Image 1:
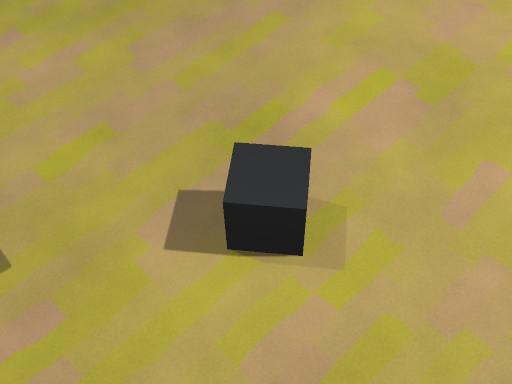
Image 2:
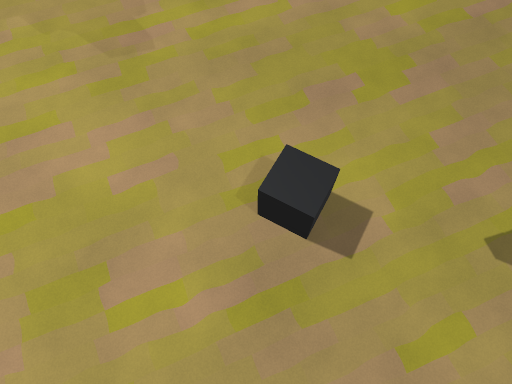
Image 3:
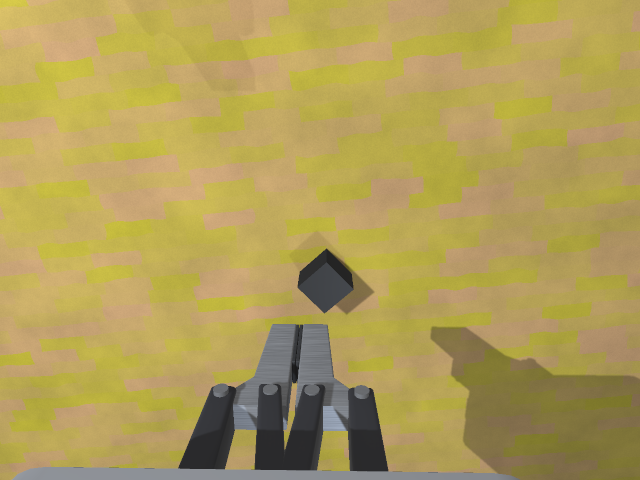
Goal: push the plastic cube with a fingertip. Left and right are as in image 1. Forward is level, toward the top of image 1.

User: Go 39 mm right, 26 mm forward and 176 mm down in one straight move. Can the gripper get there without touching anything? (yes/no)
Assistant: no
